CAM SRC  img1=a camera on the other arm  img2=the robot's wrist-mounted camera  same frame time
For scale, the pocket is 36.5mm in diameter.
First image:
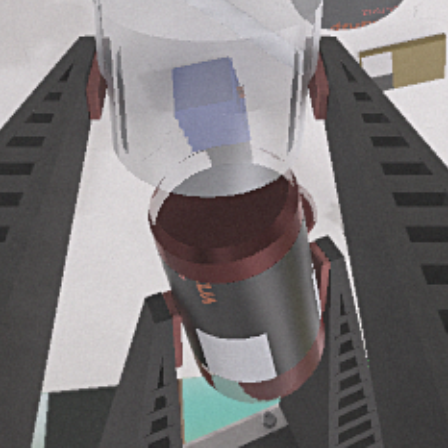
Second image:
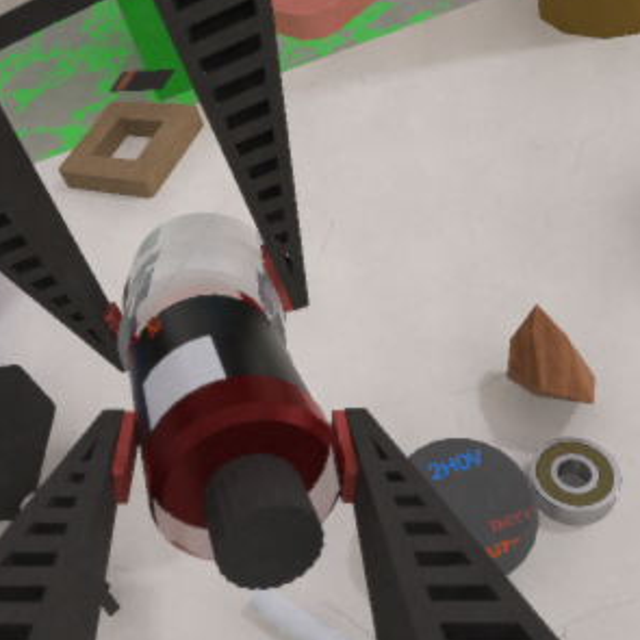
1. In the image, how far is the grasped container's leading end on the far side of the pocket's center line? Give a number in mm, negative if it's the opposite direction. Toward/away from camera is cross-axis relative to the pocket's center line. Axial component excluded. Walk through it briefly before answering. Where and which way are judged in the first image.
The first image: leading end at (220, 191), pocket at (207, 128)
The second image: leading end at (201, 349), pocket at (202, 346)
Let g be the gap along the axis, d the offset away from the first image's camera, and s the offset to the right in the first image
s ≈ 2.9 mm
In the first image it looks 13.2 mm out along the axis: 0.8 g - 0.61 d + 0.01 s = 13.2
In the second image it looks 0.6 mm out along the axis: 0.51 g + 0.76 d - 0.4 s = 0.6
Solving: g = 12.1 mm, d = -5.8 mm
Final answer: -5.8
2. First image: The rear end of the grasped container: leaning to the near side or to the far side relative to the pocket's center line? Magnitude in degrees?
Far side, 3°
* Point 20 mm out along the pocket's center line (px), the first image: (207, 200)
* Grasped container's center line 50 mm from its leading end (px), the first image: (259, 338)
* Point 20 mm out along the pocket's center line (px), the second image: (198, 393)
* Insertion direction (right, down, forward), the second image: [0.01, -0.51, 0.86]
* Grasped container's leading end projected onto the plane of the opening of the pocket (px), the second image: (203, 322)
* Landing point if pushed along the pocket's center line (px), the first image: (221, 145)
